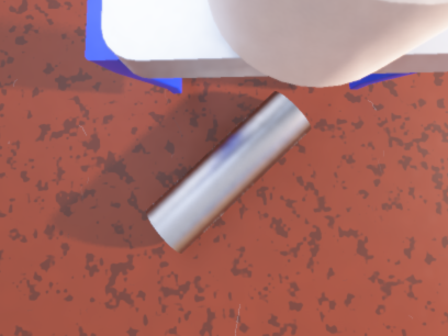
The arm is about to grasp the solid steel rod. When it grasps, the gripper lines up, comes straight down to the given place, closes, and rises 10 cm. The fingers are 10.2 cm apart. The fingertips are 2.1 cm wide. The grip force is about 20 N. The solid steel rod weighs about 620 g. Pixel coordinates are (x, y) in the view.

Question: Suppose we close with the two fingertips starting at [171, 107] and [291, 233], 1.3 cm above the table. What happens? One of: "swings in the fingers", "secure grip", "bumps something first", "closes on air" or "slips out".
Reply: secure grip
